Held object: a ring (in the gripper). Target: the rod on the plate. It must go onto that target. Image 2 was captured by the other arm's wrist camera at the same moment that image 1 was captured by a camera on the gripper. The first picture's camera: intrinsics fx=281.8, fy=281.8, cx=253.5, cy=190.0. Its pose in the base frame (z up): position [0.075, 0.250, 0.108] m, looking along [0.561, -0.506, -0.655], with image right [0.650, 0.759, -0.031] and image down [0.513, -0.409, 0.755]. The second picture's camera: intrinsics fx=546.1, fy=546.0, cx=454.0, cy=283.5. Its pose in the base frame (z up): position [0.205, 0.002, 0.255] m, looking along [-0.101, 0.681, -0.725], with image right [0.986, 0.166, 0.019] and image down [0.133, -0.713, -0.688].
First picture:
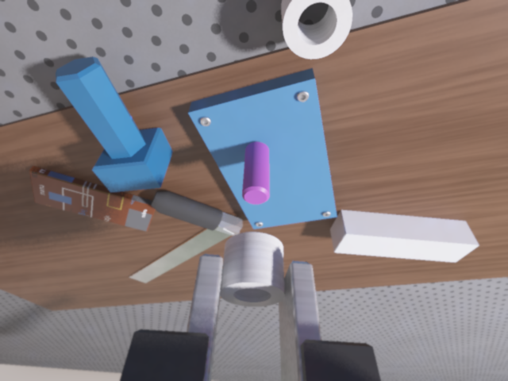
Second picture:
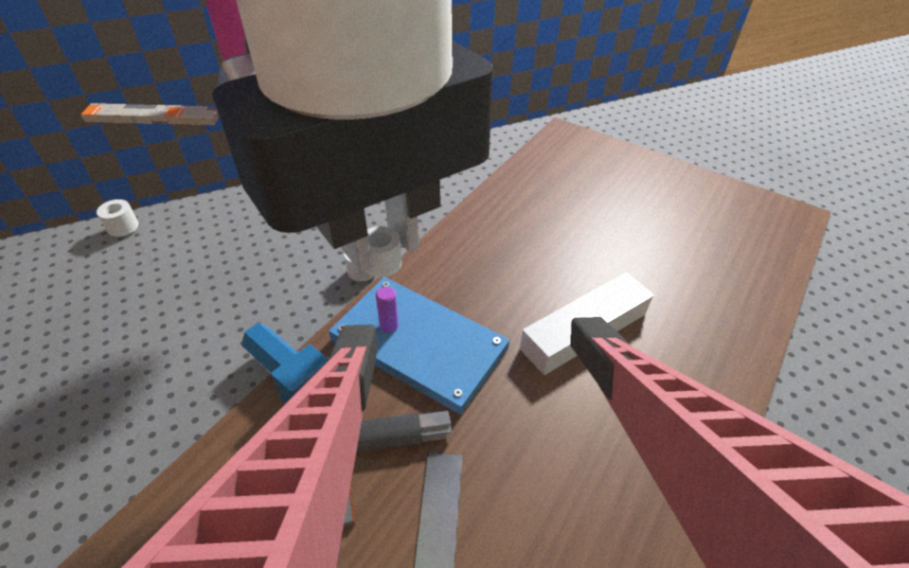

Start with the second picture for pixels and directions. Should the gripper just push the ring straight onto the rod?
Yes. It's lined up and straight, so guide it straight on.
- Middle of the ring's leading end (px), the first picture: (253, 247)
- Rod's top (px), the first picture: (255, 197)
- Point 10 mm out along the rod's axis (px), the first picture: (254, 218)
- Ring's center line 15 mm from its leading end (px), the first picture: (252, 290)
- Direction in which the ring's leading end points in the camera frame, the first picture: [0.03, -0.76, 0.65]
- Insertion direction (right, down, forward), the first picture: [0.03, -0.75, 0.66]
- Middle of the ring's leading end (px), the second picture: (382, 263)
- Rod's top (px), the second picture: (385, 292)
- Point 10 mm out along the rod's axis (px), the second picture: (384, 280)
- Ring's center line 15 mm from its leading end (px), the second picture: (379, 242)
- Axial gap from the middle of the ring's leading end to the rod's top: 22.0 mm
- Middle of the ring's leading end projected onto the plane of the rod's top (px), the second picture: (385, 293)
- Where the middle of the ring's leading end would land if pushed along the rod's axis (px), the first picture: (255, 197)
